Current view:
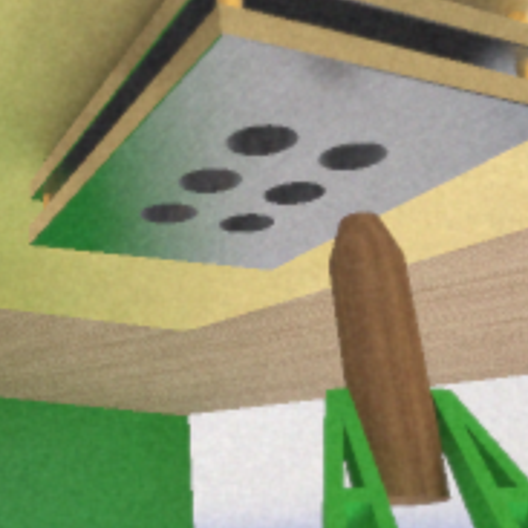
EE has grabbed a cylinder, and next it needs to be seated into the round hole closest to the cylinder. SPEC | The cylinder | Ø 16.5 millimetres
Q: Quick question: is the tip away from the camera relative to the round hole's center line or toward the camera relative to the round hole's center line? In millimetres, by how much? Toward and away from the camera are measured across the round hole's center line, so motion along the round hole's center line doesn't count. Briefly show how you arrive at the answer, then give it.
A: Tip at (359, 220), round hole at (352, 156)
Gap along the axis ≈ 19.6 mm
Pushed straight in, it lands at (349, 142)
Its miss has a component of 14.9 px toward the camera
Scale that way ≈ 1.66 px/mm
Offset = 14.9 / 1.66 = 9.0 mm
So: toward, 9.0 mm

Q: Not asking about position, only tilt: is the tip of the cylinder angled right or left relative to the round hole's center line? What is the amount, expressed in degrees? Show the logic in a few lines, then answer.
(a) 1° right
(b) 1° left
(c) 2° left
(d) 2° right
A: Tip at (359, 220)
50 mm back along its center line: (397, 448)
If it were straight, that would be at (390, 451)
The difference has a component of 6.9 px right
At about 5.19 px/mm, that's 6.9 / 5.19 = 1.3 mm
Its tail end leans asin(1.3 / 50) = 1° that way, so its tip points left
So: b

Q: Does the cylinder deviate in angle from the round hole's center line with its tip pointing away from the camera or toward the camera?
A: away
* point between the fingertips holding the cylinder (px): (386, 398)
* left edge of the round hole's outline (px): (318, 161)
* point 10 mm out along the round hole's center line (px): (357, 194)
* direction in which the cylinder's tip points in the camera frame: [-0.02, -0.88, 0.48]
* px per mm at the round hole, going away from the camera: 1.6
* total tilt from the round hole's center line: 7°
